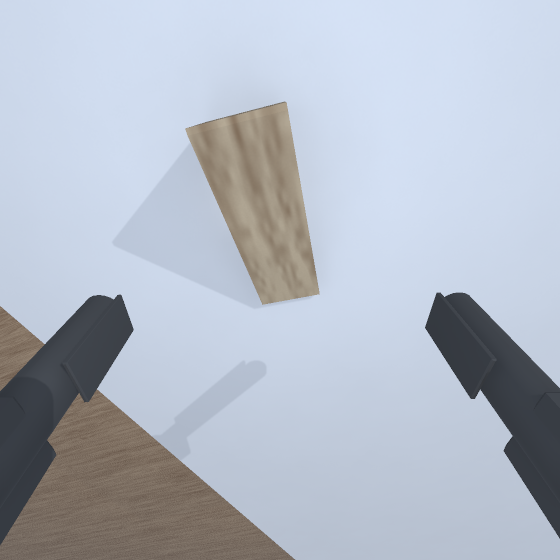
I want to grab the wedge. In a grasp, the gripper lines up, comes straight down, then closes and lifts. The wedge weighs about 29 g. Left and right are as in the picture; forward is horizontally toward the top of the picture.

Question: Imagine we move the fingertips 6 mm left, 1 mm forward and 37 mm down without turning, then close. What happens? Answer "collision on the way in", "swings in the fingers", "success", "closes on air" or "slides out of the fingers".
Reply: success

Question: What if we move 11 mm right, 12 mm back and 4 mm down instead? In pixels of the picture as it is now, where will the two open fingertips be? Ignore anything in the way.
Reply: (168, 330) and (443, 328)

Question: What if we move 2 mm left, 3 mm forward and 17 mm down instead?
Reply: (139, 281) and (407, 279)
